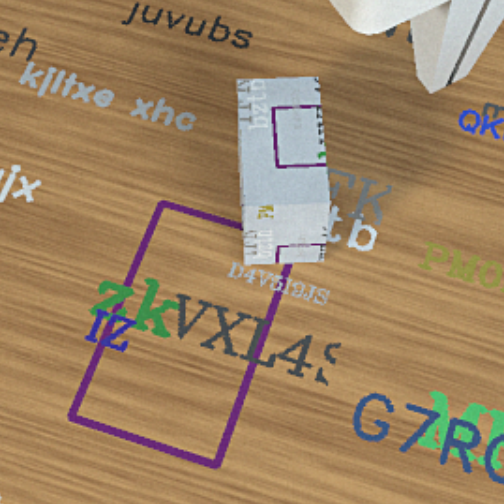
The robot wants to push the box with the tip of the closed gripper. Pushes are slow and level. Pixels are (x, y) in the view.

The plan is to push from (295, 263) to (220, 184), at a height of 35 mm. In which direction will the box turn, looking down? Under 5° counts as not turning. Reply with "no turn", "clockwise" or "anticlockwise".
clockwise
